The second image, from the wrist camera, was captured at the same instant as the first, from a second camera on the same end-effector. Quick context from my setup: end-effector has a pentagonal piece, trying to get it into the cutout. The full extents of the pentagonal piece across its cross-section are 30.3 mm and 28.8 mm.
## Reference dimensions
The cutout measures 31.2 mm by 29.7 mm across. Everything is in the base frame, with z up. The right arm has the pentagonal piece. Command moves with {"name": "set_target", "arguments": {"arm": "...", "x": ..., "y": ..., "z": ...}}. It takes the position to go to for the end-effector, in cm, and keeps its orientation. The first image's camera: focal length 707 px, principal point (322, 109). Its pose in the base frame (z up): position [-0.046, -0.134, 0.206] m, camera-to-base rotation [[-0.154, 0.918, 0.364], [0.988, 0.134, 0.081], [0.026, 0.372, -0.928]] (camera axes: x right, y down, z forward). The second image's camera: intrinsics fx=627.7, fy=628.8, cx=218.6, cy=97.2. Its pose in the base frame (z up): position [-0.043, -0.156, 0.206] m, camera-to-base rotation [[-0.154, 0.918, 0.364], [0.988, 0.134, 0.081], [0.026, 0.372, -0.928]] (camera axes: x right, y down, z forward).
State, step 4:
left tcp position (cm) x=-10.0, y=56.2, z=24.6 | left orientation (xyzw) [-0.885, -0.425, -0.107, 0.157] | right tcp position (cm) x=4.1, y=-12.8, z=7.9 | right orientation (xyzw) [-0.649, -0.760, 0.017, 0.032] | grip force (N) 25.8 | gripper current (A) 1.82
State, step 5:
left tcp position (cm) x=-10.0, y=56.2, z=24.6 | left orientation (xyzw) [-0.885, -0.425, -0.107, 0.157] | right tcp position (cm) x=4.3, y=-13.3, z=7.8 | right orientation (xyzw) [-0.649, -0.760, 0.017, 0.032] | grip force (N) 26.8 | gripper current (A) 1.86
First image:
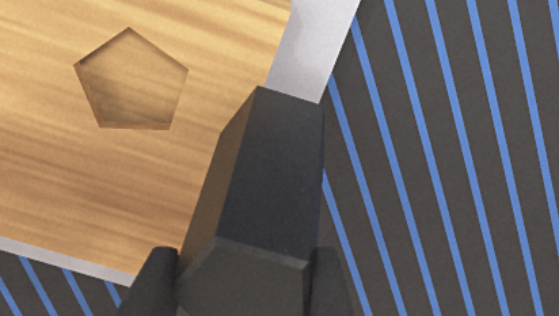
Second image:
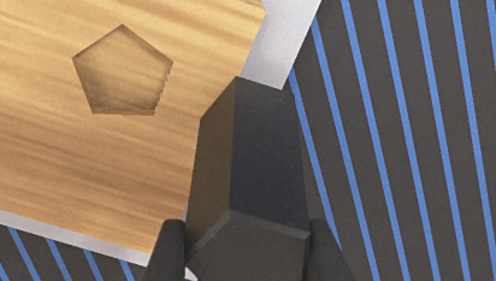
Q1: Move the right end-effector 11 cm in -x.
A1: {"name": "set_target", "arguments": {"arm": "right", "x": -6.7, "y": -13.3, "z": 7.8}}
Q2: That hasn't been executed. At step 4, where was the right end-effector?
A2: x=4.1, y=-12.8, z=7.9
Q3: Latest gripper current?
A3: 1.86 A
